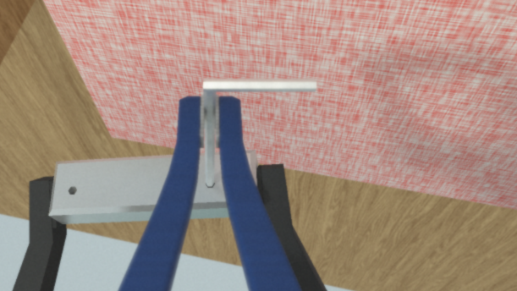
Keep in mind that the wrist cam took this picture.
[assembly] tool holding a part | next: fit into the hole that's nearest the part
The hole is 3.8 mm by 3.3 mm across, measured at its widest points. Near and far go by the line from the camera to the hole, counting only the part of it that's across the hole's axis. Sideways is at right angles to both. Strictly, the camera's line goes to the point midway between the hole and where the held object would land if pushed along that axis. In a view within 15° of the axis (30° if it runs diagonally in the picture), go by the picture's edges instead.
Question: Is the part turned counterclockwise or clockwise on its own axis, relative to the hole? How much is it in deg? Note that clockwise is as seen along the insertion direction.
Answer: Hard to tell from this view: probably between 13° clockwise and 16° counterclockwise. I'd look again from closer, or from another side.

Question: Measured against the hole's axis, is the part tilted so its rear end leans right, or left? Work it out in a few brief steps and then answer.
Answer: Tip at [209, 183]
50 mm back along its center line: [209, 129]
If it were straight, that would be at [184, 131]
The difference has a component of 23.5 px right
At about 3.29 px/mm, that's 23.5 / 3.29 = 7.1 mm
Its rear end leans asin(7.1 / 50) = 8° that way, so its tip points left
Answer: Right

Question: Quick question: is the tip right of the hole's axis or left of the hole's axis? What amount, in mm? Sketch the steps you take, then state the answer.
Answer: Tip at [209, 183], hole at [210, 183]
Gap along the axis ≈ 0.4 mm
Pushed straight in, it lands at [209, 183]
Its miss has a component of 0.1 px left
Scale that way ≈ 2.57 px/mm
Offset = 0.1 / 2.57 = 0.0 mm
Answer: 0.0 mm

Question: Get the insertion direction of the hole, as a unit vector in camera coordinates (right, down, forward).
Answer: [0.15, 0.44, 0.88]

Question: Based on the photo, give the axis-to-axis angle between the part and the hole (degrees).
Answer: 9°

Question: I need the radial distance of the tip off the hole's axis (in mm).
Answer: 0.2 mm
